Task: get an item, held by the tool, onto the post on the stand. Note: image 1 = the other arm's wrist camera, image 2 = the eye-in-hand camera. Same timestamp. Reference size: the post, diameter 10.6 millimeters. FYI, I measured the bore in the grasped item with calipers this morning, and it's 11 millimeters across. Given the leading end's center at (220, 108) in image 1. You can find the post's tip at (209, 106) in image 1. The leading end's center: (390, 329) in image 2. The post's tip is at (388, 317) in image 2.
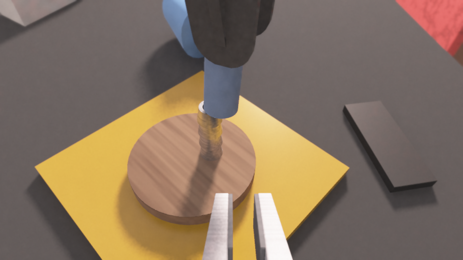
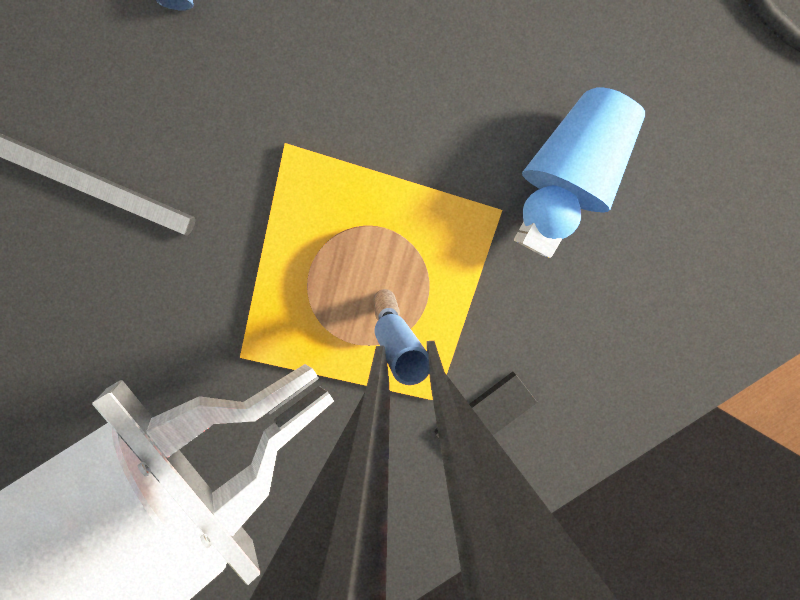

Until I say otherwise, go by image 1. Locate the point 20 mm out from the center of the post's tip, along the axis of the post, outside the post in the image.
(207, 65)
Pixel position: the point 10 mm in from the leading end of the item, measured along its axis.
(222, 86)
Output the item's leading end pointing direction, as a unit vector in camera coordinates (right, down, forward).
[-0.07, 0.74, 0.67]
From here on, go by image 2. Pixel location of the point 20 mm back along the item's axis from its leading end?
(400, 347)
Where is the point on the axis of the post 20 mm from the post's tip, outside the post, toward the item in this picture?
(392, 333)
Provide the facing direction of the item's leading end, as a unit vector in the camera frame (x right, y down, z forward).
[-0.21, -0.25, 0.95]
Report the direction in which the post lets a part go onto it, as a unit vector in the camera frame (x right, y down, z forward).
[-0.09, -0.25, 0.96]
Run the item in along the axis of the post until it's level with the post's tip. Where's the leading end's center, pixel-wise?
(390, 328)
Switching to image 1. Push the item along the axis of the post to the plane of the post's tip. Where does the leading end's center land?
(220, 109)
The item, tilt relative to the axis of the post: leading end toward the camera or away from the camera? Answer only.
toward
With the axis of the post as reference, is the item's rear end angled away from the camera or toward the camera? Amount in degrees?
5.7° away
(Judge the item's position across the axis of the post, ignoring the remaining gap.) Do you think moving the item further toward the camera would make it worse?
Yes
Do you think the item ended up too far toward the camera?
Yes
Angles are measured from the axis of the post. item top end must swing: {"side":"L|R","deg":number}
{"side":"L","deg":3.5}
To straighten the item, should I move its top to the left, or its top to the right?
Top to the left
